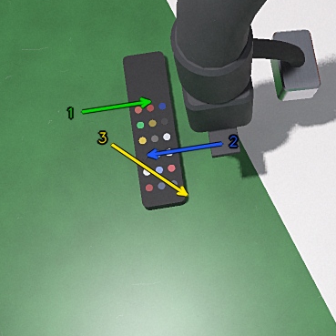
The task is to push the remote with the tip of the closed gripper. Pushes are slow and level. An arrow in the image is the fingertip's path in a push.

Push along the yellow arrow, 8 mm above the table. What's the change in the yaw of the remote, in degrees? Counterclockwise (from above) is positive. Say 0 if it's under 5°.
25
